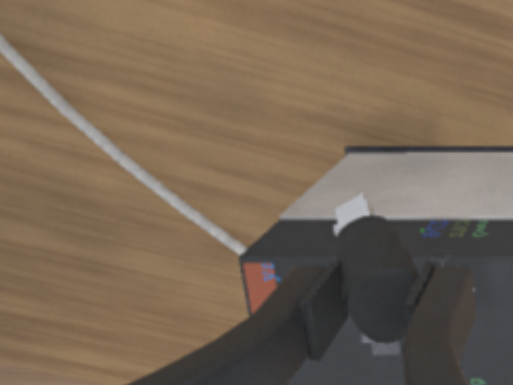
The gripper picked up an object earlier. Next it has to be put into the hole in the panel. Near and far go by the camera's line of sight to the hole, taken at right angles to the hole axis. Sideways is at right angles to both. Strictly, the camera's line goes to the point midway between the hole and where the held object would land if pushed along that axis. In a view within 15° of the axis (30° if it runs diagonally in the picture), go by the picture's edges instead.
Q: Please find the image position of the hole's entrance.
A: (384, 333)

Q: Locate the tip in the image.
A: (361, 221)

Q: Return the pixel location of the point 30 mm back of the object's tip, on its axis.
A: (381, 282)

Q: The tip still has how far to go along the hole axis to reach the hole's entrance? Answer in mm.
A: 9.8 mm

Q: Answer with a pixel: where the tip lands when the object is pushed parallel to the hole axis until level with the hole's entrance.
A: (376, 204)

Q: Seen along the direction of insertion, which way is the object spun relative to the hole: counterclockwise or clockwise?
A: It's spun counterclockwise.

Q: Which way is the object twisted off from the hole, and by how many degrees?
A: Counterclockwise, 23°

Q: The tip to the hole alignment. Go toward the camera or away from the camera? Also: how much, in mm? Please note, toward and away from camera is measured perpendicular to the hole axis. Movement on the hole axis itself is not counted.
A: Away, 29.1 mm

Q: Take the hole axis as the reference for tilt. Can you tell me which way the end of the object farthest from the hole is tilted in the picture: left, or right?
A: Right

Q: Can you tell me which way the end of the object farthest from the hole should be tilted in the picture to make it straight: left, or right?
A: Left

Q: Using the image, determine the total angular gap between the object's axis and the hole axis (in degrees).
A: 26 degrees
